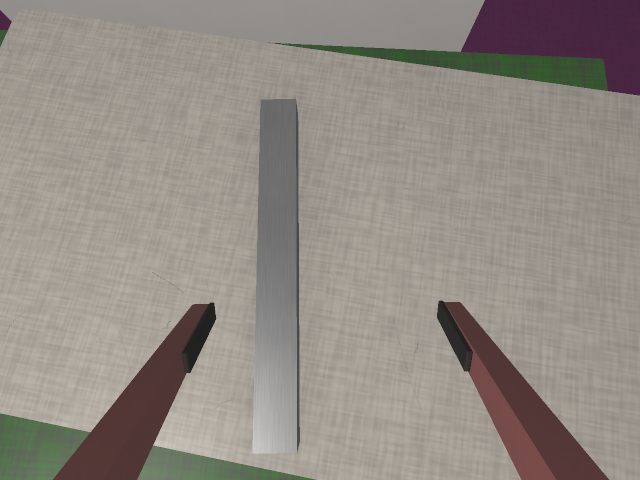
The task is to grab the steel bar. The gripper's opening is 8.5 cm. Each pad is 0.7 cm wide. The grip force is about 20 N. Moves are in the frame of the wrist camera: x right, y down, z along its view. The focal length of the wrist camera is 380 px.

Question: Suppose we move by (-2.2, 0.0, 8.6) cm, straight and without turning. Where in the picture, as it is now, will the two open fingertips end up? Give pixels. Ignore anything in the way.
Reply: (218, 284) and (357, 283)

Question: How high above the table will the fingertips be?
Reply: 4.3 cm

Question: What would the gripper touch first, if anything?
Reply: Nothing
